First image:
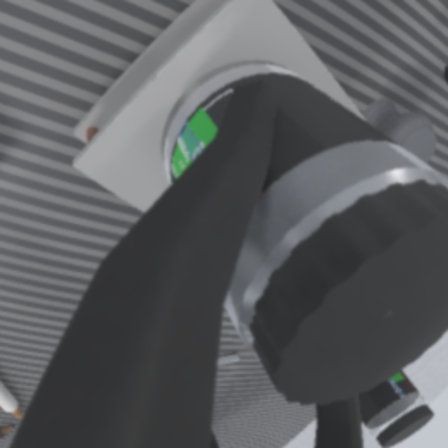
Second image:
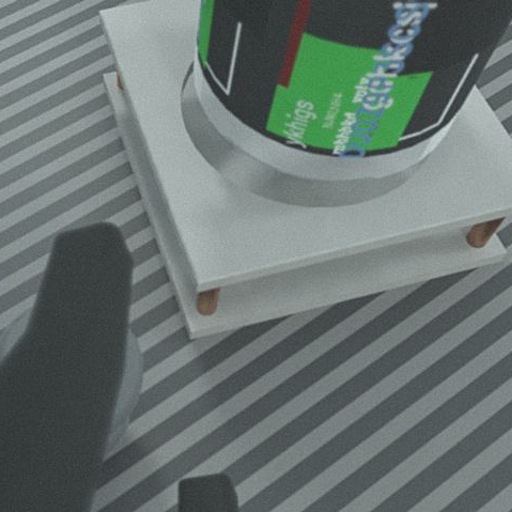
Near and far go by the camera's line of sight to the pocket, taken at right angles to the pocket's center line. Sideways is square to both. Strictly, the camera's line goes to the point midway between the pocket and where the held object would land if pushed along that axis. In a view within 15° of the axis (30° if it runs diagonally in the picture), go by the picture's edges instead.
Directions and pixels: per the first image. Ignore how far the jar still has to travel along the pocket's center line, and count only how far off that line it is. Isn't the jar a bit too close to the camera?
Yes

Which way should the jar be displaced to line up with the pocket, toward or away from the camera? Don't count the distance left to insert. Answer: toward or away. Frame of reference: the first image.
away

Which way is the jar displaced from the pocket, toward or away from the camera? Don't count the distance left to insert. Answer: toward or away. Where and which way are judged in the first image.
toward
